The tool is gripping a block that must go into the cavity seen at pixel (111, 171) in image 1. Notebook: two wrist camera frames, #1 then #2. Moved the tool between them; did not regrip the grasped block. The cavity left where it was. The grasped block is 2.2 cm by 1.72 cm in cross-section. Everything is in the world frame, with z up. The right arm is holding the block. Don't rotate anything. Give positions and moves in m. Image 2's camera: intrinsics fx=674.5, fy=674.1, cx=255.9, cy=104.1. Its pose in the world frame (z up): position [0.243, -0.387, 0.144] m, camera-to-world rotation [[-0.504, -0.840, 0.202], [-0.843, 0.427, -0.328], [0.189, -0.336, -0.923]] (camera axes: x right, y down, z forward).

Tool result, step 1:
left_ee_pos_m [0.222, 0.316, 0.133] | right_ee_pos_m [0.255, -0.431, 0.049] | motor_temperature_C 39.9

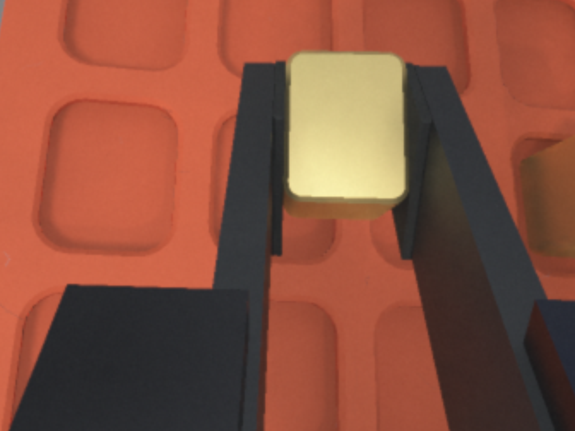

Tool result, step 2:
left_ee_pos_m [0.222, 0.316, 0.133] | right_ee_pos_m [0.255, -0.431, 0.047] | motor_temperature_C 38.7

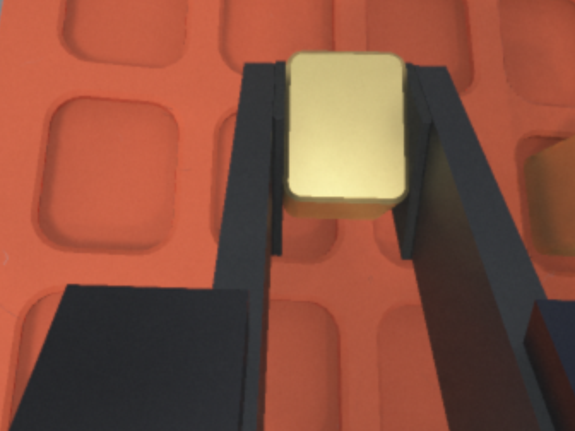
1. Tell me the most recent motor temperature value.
38.7 C

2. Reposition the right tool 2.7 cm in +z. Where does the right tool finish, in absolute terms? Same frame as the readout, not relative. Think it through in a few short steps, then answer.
Now at [0.255, -0.431, 0.047]
Move by [0.000, 0.000, 0.027]
x: 0.255 + 0.000 = 0.255
y: -0.431 + 0.000 = -0.431
z: 0.047 + 0.027 = 0.074
Answer: [0.255, -0.431, 0.074]
